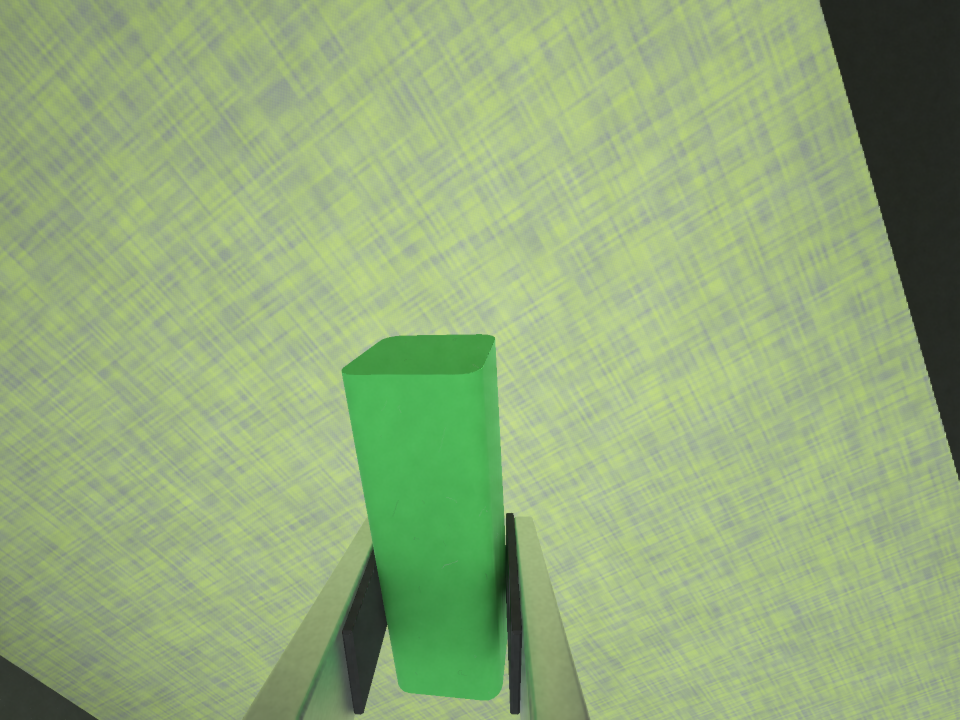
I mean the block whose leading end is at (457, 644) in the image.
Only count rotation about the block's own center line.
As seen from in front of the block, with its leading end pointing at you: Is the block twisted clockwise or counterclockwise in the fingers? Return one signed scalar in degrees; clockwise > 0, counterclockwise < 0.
-7

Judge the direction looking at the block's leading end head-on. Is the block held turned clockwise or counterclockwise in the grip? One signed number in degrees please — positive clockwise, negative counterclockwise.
-7

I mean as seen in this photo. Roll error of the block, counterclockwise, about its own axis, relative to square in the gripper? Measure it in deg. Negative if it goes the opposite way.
-7

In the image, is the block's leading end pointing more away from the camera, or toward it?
away
